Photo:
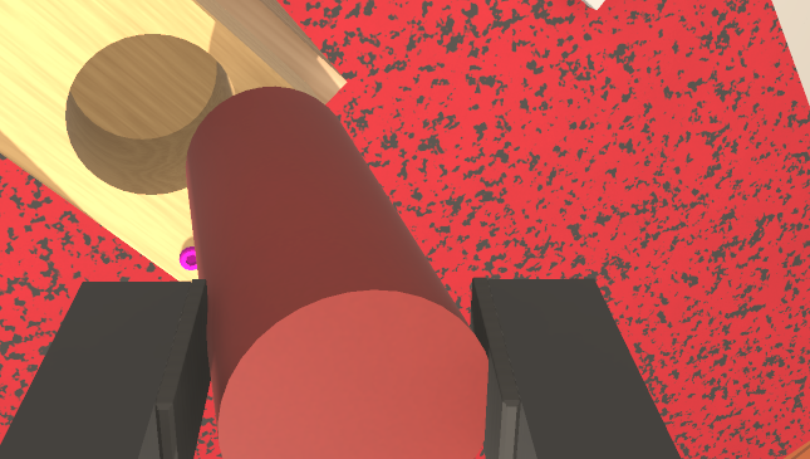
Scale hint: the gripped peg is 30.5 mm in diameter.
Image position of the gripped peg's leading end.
[270, 167]
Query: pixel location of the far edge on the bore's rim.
[182, 189]
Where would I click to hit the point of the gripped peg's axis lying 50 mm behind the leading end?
[315, 293]
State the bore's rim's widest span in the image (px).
173 px
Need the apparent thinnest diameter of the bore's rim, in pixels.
160 px
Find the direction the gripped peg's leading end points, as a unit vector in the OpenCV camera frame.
[-0.21, -0.35, 0.91]
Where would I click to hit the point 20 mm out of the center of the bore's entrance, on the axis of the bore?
[162, 155]
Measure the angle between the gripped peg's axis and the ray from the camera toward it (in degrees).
21°
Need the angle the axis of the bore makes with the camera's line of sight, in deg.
19°
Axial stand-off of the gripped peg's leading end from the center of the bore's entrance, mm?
10.4 mm
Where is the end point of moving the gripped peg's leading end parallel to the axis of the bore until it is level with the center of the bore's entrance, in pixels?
[260, 147]
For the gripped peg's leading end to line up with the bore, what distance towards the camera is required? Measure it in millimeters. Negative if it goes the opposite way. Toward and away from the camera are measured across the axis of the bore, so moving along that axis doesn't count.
12.9
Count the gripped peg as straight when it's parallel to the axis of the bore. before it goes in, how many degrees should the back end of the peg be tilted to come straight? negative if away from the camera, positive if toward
-3°
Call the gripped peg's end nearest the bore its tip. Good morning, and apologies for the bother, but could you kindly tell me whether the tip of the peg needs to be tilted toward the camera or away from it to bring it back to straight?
Toward
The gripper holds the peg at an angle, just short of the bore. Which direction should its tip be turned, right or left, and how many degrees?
Left, 3 degrees
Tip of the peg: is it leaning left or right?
Right.
